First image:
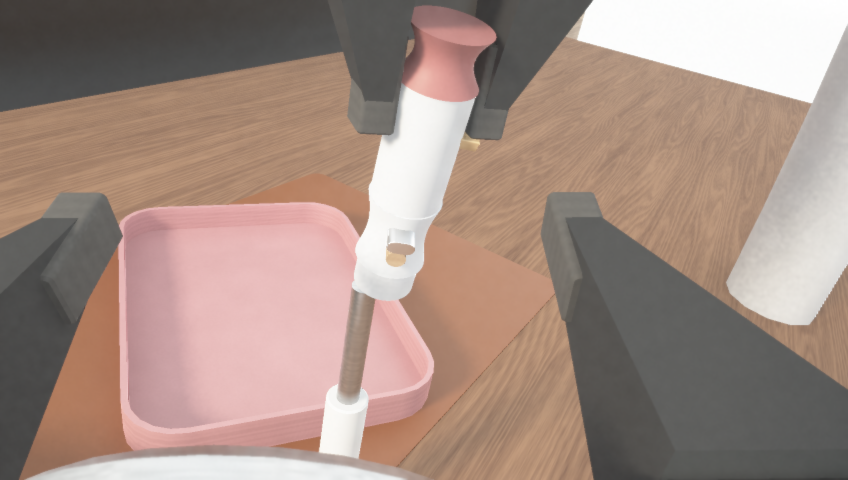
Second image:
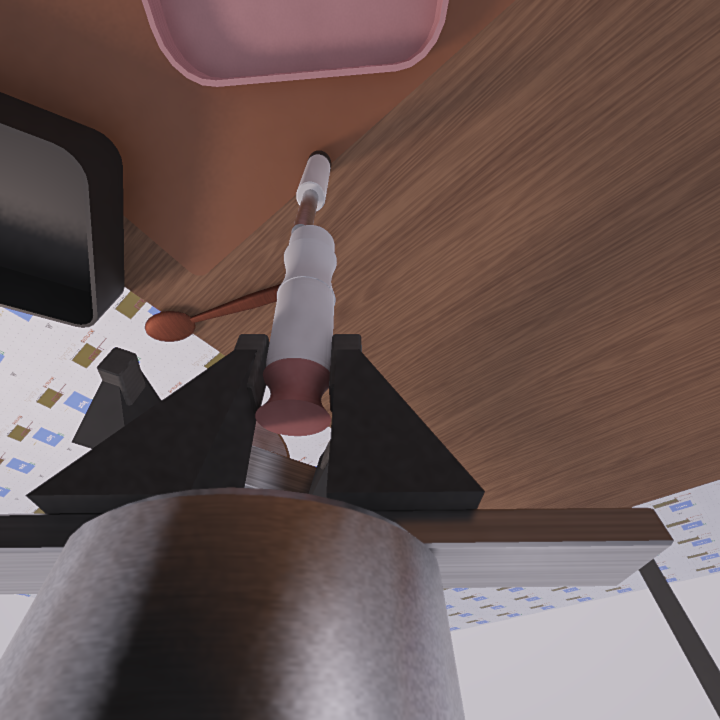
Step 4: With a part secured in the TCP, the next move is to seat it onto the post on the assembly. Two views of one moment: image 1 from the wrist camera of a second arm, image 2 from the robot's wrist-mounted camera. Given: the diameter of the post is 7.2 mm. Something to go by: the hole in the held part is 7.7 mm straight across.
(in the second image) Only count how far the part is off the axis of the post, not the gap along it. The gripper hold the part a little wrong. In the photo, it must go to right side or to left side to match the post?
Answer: Left side

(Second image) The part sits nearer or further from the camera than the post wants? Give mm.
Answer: Further, 1 mm.

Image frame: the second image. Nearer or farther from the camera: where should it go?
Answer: nearer

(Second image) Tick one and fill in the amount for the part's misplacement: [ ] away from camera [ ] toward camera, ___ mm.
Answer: Away from camera, 1 mm

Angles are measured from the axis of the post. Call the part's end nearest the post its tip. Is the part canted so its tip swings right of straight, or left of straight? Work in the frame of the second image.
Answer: Left

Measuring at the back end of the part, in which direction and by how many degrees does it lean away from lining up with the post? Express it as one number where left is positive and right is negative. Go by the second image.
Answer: -3°

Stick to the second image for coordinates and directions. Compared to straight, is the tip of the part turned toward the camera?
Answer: Yes
